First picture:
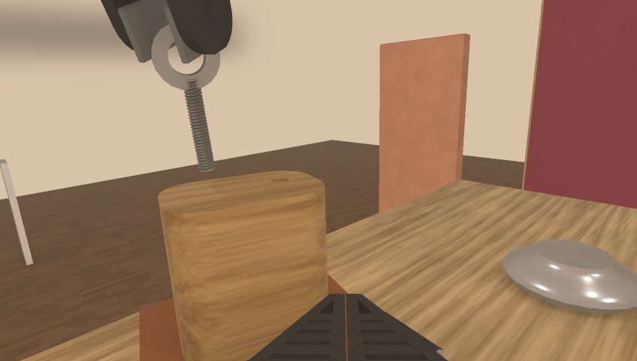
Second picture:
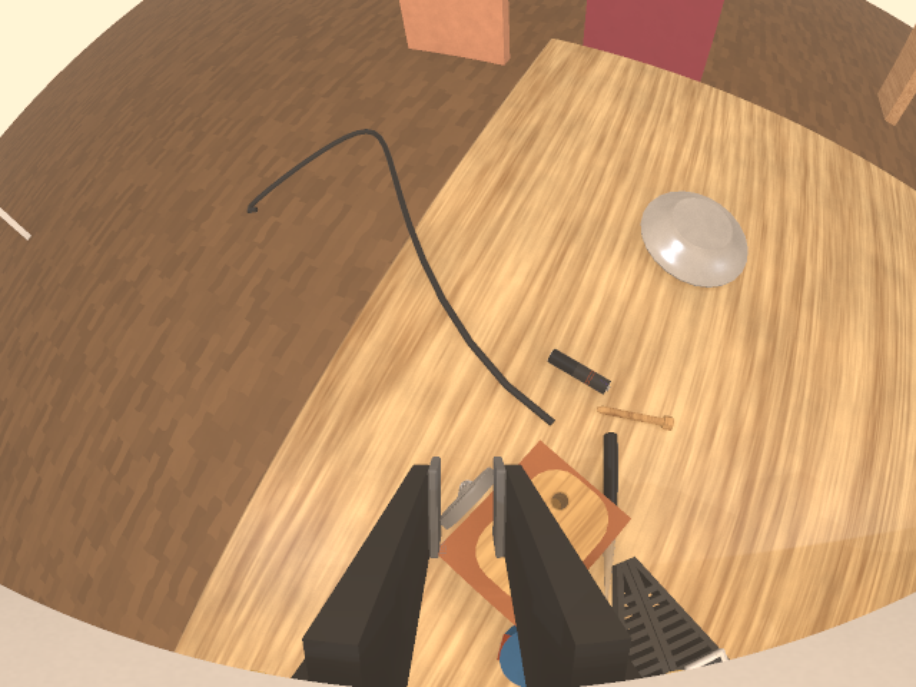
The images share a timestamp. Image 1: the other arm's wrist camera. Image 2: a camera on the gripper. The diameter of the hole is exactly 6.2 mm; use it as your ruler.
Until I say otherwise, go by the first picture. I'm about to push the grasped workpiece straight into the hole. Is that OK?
Not yet. Swing the grasped workpiece's back end 2 deg to the right and 11 deg further from the camera, pivoting on its tip. Shift the grasped workpiece 25 mm to the right and 23 mm nearer to the camera. Then push it straight in.
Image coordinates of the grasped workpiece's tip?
x=207, y=169
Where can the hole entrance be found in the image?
x=280, y=179
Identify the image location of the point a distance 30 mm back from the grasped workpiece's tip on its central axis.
x=192, y=88
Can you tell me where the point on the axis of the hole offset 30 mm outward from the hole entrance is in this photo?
x=274, y=85
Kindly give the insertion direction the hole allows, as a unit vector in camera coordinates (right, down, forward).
[0.04, 0.97, 0.25]
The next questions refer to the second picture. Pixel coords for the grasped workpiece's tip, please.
x=467, y=488
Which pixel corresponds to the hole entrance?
x=560, y=500
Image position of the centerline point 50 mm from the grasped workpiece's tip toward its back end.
x=467, y=501
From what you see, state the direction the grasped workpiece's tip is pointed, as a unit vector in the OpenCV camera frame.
[0.02, 0.23, 0.97]
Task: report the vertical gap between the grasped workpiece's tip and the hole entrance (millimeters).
1 mm
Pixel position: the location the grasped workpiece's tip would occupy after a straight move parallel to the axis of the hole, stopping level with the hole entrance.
x=467, y=488
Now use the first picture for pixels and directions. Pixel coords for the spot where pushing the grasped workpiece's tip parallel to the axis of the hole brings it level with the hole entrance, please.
x=207, y=170
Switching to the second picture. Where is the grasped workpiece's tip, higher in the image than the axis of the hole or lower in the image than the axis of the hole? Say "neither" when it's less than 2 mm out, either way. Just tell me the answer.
Higher
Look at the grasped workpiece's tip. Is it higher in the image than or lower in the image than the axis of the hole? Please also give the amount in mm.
Higher, 6 mm
